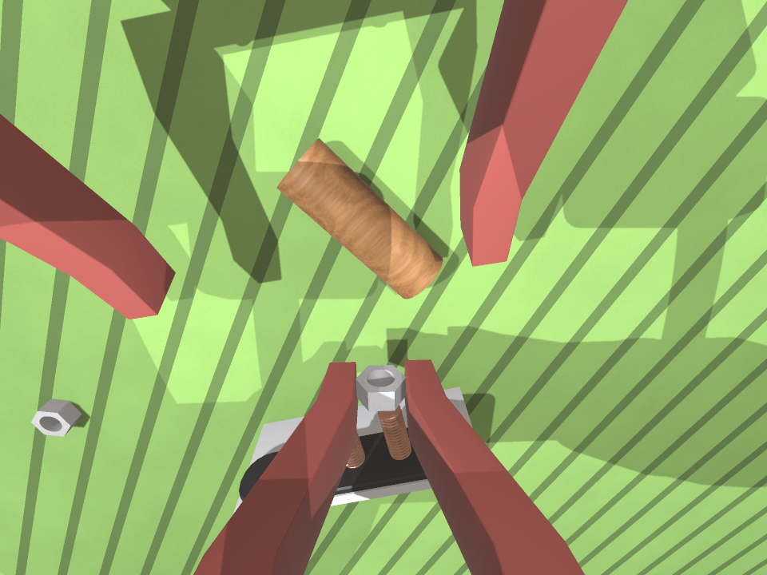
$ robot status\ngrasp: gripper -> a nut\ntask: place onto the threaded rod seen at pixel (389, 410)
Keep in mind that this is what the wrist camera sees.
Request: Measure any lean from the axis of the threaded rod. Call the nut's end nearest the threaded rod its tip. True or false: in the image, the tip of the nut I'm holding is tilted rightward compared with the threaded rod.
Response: False

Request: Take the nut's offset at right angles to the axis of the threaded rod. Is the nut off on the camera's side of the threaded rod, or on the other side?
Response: the camera's side
